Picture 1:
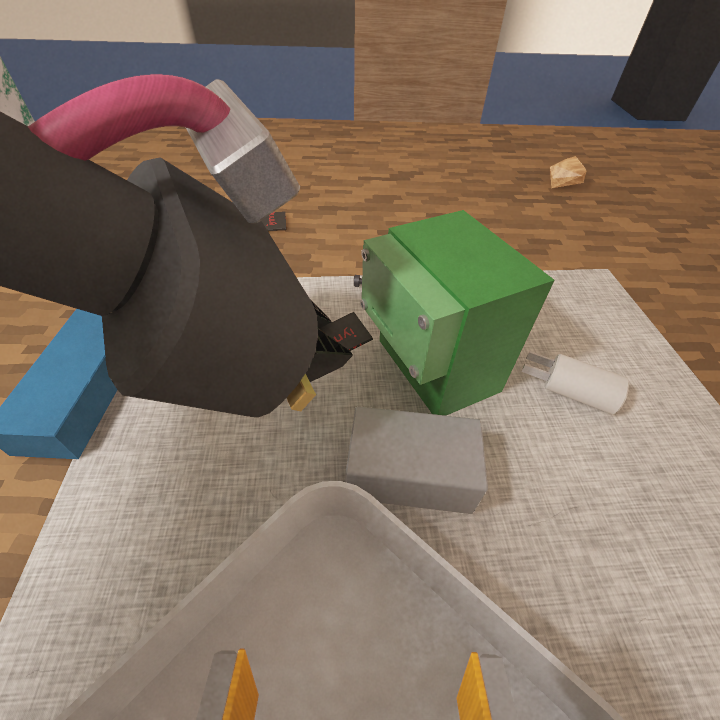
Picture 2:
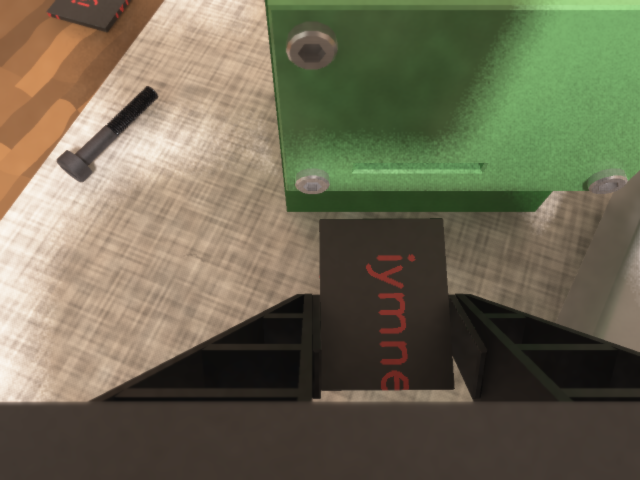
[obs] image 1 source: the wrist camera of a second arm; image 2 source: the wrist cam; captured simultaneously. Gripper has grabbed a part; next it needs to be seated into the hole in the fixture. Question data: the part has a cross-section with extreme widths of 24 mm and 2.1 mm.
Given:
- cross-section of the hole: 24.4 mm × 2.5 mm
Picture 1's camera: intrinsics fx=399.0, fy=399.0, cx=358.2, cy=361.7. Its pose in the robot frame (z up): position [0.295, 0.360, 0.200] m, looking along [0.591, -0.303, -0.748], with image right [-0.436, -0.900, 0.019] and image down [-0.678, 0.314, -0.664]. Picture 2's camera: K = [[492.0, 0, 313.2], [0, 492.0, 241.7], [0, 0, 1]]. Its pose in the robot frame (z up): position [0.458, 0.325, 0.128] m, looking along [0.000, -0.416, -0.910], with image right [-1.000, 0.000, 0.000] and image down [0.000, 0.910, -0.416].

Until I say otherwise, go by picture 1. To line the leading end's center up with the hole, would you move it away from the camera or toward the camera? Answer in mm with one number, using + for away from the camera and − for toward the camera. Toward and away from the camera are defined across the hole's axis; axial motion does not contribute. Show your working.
Picture 1: leading end at [363, 325], hole at [381, 320]
Picture 2: leading end at [380, 219], hole at [418, 168]
Let g be the gap along the axis, d the offset away from picture 1's camera, and s the offset downward in picture 1
s ≈ -0.8 mm
In picture 1 it looks 10.8 mm out along the axis: 0.92 g + 0.38 d = 10.8
In picture 2 it looks -8.3 mm across the axis (right is positive): -0.84 d + 0.54 s = -8.3
Solving: g = 7.9 mm, d = 9.4 mm
So: -9.4

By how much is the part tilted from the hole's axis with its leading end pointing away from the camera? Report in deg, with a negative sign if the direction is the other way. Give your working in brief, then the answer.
Leading end at [363, 325]
10 mm back along its center line: [347, 332]
If it were straight, that would be at [347, 330]
The difference has a component of 0.8 px away from the camera
At about 0.53 px/mm, that's 0.8 / 0.53 = 1.5 mm
Its tail end leans asin(1.5 / 10) = 9° that way, so its leading end points toward the camera
So: -9
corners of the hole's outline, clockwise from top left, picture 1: [371, 306], [392, 333], [392, 336], [371, 309]
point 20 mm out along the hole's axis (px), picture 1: [349, 331]
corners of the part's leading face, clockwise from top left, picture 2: [319, 218], [443, 217], [440, 220], [319, 221]
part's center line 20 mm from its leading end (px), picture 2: [384, 323]
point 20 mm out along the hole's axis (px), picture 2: [429, 265]
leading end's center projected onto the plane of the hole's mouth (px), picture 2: [378, 185]
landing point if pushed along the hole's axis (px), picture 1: [375, 321]
